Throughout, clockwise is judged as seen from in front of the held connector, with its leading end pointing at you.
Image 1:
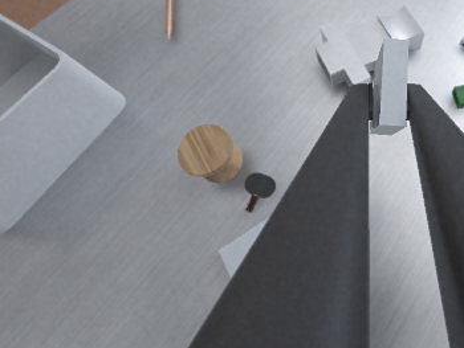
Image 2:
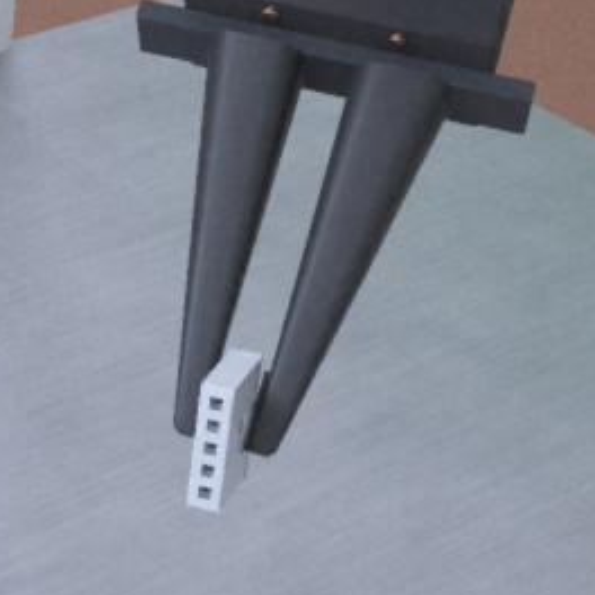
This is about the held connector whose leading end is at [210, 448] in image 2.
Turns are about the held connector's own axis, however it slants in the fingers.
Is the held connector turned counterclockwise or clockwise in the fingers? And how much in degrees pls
counterclockwise, 4°
